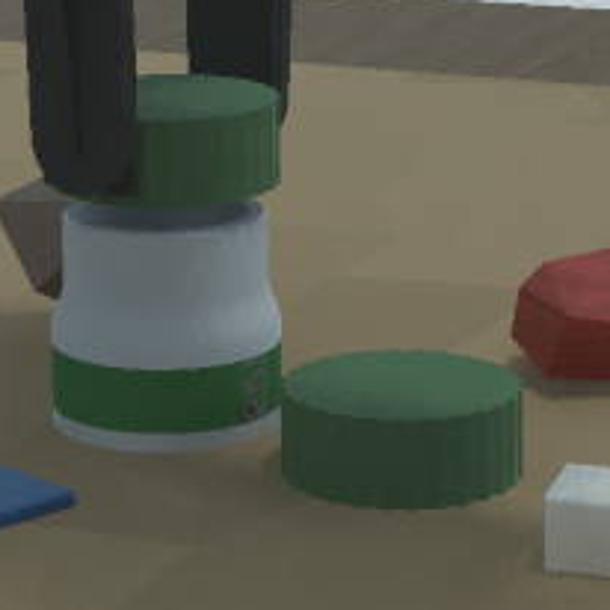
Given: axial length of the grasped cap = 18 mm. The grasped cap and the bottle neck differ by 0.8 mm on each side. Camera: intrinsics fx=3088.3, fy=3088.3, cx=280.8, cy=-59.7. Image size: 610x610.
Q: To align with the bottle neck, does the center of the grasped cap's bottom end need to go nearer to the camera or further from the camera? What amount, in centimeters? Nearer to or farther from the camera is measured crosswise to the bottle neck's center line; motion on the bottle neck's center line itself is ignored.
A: Unclear from this view: somewhere between 0.7 cm nearer and 0.4 cm further. I'd look again from closer, or from another side.
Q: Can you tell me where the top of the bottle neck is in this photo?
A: [165, 209]
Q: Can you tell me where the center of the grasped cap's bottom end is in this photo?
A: [165, 180]
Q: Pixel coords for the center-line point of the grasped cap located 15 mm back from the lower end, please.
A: [164, 111]
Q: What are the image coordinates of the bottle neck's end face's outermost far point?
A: [164, 187]
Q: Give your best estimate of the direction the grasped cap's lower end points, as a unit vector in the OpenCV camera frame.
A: [0.01, 0.99, 0.15]
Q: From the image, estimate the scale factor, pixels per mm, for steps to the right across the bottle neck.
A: 4.7
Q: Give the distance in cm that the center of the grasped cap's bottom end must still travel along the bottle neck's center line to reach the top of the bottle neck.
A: 0.6 cm
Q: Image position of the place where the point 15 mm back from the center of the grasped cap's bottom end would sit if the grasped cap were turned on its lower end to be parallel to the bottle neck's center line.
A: [164, 111]
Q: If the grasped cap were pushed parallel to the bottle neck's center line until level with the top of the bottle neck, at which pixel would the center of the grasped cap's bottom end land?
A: [165, 209]
